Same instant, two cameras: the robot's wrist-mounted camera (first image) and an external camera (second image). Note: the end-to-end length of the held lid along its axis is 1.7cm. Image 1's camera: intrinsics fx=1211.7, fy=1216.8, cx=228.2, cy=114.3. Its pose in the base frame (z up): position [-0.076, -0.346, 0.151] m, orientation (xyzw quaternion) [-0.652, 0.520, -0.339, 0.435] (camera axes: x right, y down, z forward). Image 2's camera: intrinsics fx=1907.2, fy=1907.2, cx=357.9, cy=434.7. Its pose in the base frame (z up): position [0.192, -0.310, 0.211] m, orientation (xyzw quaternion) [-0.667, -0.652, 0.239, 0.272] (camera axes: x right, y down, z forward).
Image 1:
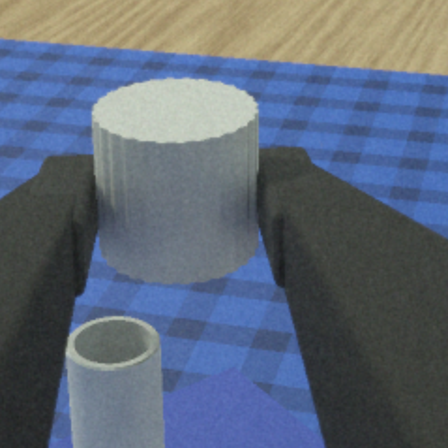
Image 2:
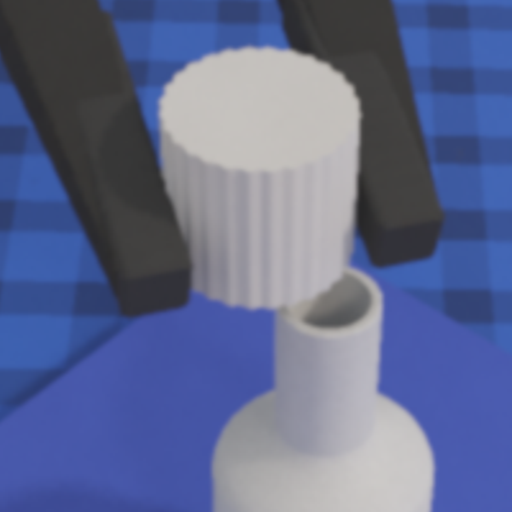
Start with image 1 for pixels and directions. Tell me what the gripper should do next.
Shift the held lid 8.5 mm left and 2.0 mm toward the camera. Then slide it straight on.
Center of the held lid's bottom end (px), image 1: (179, 243)
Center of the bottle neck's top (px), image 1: (112, 341)
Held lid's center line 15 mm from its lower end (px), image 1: (175, 127)
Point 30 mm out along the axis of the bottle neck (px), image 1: (99, 112)
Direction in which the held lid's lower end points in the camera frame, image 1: [0.01, 0.92, 0.39]
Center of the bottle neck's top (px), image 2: (328, 298)
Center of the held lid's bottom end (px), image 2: (260, 244)
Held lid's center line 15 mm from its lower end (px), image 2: (259, 127)
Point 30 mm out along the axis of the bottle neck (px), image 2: (336, 73)
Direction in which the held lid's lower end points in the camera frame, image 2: [-0.04, 0.67, 0.74]
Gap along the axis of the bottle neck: 11.9 mm
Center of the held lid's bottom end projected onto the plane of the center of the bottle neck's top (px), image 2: (260, 327)
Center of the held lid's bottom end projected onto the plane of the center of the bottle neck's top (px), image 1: (181, 328)
